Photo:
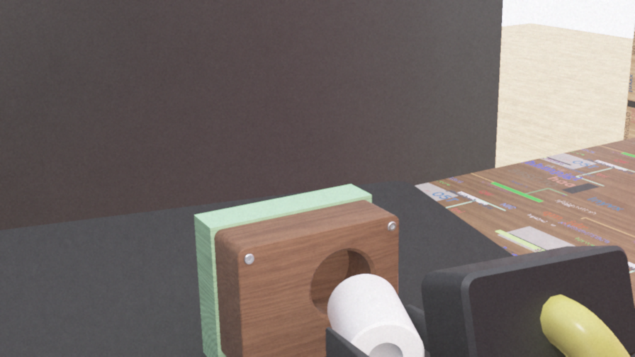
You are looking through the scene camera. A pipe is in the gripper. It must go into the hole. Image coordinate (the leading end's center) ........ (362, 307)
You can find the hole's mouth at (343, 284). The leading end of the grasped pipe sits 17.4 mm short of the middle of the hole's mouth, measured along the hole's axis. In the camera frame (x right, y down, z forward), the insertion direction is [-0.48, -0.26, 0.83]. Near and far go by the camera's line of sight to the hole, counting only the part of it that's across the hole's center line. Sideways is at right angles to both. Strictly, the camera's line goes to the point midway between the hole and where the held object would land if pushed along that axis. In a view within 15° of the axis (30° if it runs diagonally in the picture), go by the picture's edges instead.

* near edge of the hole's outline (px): (320, 268)
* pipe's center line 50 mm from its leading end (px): (384, 355)
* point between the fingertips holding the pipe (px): (367, 329)
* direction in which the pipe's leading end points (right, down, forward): [-0.15, -0.31, 0.94]
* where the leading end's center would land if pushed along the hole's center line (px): (345, 294)
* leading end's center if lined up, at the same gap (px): (360, 297)

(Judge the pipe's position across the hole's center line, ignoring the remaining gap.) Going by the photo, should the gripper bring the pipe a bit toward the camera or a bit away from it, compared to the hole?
A bit toward the camera, 5 mm.

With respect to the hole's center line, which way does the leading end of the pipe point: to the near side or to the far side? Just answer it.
far side

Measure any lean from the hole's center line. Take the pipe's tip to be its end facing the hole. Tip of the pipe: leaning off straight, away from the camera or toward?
Away

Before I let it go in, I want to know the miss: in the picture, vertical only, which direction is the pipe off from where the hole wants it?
Down

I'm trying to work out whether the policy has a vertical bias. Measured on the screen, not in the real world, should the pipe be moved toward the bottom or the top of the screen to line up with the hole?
Top

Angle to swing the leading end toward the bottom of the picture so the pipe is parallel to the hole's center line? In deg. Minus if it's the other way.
+14

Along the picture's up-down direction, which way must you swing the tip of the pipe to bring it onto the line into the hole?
Downward
